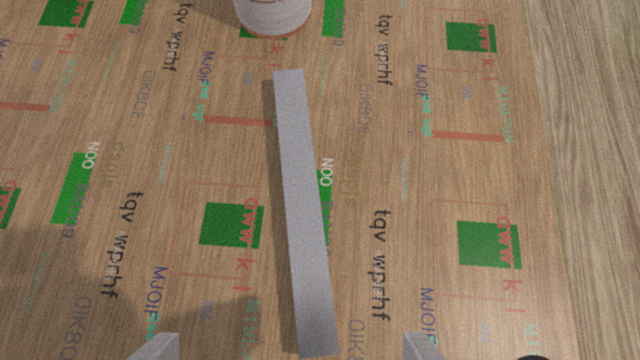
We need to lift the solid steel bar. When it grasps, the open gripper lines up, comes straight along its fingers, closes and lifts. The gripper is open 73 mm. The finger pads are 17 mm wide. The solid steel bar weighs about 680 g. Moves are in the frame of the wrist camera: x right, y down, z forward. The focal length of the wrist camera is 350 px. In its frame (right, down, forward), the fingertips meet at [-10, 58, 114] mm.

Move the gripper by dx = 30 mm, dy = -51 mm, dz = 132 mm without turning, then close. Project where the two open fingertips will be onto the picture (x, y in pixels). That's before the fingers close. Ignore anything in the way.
[297, 189] and [400, 189]

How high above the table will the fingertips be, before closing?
6 mm

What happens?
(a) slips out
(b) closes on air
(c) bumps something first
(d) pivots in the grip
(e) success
c

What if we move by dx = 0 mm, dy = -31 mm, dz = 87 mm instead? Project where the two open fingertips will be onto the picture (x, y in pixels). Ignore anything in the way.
[240, 226] and [366, 226]

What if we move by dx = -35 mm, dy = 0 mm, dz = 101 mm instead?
[188, 274] and [306, 273]
